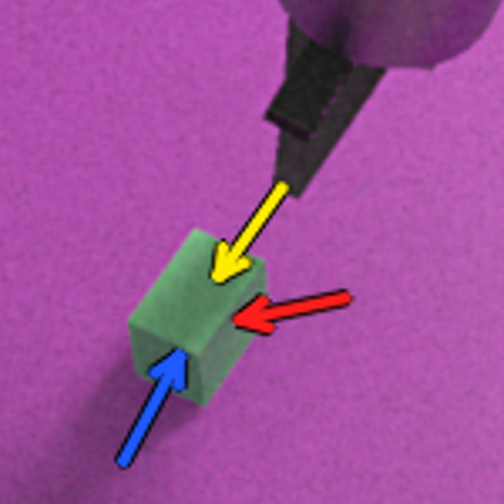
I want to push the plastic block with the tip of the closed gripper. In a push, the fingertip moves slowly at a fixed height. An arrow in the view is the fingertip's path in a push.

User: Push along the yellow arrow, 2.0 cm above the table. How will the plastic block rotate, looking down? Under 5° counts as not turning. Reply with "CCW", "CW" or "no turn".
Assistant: no turn
